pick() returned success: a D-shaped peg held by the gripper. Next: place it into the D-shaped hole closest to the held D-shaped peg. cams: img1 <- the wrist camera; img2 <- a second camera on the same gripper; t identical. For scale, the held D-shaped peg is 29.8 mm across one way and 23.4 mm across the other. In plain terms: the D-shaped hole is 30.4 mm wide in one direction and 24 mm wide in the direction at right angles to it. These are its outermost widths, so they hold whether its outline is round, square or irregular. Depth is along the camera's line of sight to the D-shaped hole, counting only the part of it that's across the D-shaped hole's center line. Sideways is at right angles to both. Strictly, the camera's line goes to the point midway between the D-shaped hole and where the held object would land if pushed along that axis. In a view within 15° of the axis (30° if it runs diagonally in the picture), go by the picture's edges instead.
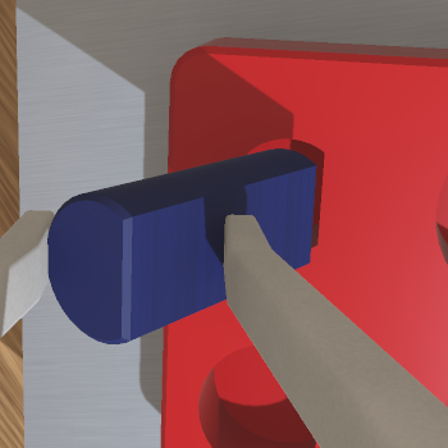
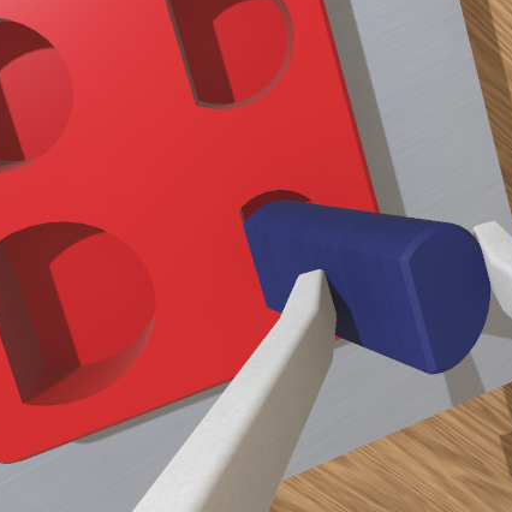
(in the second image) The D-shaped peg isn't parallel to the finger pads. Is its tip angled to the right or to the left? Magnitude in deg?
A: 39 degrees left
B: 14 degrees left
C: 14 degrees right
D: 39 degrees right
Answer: A

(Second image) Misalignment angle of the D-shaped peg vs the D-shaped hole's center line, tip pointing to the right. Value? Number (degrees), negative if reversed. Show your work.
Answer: Tip at [278, 252]
50 mm back along its center line: [393, 283]
If it were straight, that would be at [299, 325]
The difference has a component of 104.2 px to the right
At about 4.7 px/mm, that's 104.2 / 4.7 = 22.2 mm
Its tail end leans asin(22.2 / 50) = 26° that way, so its tip points to the left
=> -26

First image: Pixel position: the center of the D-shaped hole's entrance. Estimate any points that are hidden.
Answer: [287, 196]

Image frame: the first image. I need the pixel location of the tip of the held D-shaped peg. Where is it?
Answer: [286, 207]

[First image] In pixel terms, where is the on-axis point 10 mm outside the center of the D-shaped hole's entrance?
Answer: [282, 206]

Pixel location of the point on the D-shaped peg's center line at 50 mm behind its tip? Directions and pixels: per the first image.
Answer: [152, 251]

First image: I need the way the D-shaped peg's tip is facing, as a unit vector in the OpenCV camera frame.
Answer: [0.64, -0.17, 0.75]

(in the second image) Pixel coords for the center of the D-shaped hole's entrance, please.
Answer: [278, 239]

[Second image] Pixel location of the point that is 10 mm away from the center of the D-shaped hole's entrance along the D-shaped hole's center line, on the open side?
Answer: [281, 249]

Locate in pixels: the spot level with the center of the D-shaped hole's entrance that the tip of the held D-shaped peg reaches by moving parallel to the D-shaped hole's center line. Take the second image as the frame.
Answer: [275, 241]

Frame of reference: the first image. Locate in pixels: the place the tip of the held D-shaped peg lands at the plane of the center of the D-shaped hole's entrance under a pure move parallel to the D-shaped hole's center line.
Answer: [291, 196]

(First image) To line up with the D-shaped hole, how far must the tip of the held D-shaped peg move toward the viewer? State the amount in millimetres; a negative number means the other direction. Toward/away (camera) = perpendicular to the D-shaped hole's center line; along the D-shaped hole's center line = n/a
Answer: -0.6

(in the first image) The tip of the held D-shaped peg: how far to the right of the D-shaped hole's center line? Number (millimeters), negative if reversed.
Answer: 1.0

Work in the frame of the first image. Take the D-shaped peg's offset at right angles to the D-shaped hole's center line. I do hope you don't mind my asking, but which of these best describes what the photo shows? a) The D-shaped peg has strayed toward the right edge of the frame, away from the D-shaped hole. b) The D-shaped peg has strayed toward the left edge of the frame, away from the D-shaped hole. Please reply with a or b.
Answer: a
